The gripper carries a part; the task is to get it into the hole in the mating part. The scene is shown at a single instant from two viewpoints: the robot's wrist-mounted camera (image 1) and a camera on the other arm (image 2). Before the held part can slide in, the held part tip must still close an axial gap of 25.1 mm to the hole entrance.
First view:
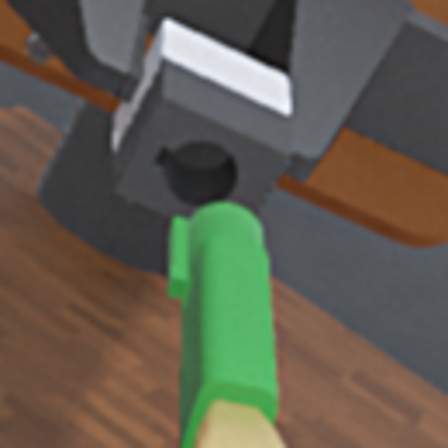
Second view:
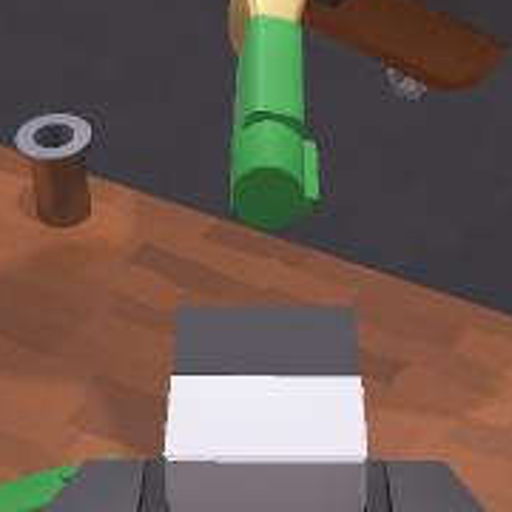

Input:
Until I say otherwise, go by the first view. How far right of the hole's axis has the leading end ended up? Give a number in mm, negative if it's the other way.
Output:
2.4
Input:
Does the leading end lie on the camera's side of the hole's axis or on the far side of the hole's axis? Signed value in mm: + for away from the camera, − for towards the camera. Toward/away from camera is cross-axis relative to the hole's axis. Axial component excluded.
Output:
-4.6
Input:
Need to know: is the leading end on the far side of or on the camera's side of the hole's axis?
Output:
camera's side
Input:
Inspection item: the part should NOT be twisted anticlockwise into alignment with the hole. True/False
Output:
True
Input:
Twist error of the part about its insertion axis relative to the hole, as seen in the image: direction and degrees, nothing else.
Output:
counterclockwise 12°
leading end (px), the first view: (222, 237)
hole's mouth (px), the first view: (201, 174)
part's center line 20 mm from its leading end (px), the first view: (225, 329)
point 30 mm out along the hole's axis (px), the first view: (202, 295)
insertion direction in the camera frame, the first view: [-0.04, -0.53, 0.85]
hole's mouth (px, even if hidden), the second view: (266, 363)
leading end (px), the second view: (267, 197)
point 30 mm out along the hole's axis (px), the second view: (267, 213)
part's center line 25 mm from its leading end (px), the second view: (268, 99)
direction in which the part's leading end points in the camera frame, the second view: [0.01, 0.51, -0.86]
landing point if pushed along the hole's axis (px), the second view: (266, 322)
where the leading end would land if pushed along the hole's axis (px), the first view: (220, 140)
